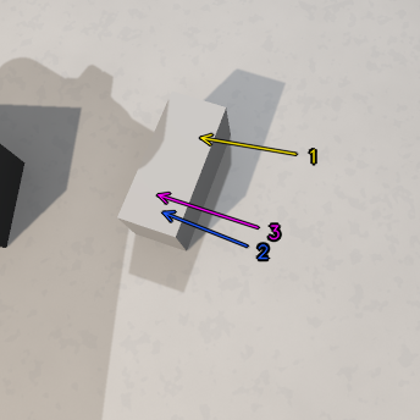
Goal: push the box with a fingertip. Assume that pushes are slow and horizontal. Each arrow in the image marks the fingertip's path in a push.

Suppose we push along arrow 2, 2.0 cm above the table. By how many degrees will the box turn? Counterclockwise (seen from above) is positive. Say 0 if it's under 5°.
-33
